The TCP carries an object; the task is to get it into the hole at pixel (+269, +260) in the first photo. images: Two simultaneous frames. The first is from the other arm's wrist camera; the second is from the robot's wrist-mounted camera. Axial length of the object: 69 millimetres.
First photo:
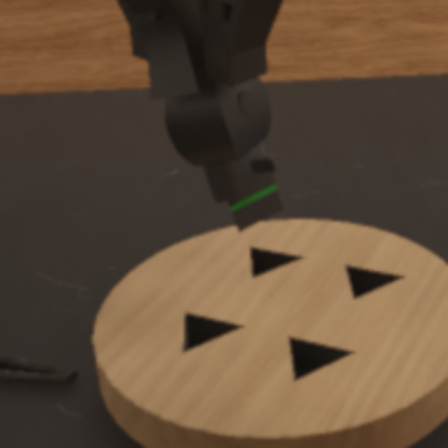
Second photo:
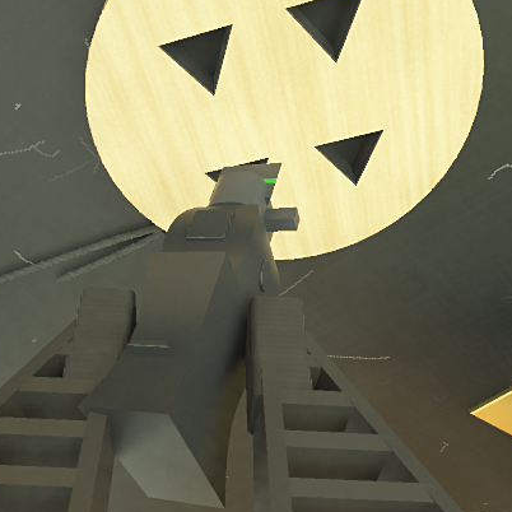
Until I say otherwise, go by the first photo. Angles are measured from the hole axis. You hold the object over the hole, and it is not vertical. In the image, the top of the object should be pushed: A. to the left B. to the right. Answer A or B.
B
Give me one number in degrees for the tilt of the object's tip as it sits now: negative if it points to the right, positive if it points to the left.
-13°
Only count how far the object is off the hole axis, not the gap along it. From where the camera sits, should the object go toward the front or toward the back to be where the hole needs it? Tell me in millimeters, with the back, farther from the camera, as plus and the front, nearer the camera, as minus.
+20.7 mm
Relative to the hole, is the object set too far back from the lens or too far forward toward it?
Too far forward toward the lens, 20.7 mm.
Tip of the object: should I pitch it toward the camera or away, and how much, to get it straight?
Away, 7°
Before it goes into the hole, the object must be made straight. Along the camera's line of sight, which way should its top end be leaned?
Toward the camera
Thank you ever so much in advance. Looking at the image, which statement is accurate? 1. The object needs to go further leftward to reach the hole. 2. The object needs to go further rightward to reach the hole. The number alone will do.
2
